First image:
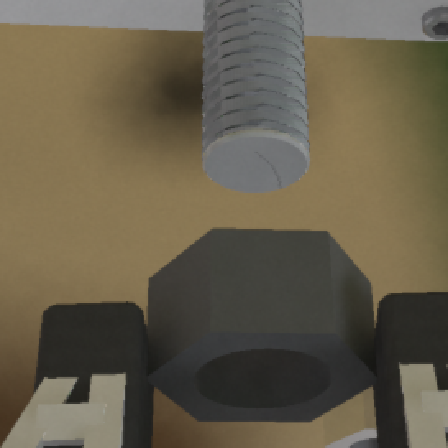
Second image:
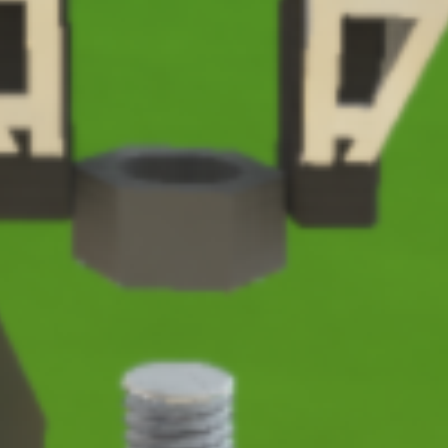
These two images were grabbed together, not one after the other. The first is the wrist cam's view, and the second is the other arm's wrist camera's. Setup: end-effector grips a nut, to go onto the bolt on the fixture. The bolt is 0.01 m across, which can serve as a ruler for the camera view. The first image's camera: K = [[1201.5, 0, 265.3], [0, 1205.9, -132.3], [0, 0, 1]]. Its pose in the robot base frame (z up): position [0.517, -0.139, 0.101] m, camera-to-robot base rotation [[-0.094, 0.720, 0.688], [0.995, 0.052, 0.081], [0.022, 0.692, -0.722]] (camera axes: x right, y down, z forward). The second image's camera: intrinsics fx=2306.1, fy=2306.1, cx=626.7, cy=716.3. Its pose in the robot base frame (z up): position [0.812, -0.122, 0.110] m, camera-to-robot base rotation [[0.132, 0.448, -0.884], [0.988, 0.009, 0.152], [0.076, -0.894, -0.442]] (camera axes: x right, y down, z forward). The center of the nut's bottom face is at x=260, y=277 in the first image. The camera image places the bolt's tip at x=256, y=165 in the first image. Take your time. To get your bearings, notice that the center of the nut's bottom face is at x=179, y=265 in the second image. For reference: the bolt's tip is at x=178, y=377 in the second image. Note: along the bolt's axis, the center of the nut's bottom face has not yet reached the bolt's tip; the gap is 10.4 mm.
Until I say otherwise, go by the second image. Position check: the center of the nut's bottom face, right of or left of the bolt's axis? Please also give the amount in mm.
right, 0.2 mm
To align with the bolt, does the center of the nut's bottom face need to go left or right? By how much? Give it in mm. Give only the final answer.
left, 0.2 mm
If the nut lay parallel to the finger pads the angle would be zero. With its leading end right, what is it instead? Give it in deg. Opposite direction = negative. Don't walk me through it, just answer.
0
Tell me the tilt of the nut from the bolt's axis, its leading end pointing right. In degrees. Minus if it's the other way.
0
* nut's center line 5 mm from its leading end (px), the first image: x=262, y=336
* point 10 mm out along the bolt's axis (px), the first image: x=258, y=270
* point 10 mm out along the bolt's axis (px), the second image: x=177, y=268
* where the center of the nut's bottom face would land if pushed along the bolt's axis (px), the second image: x=180, y=378
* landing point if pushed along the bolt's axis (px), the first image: x=258, y=167
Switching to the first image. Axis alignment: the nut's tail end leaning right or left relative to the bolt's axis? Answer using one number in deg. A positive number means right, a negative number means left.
0
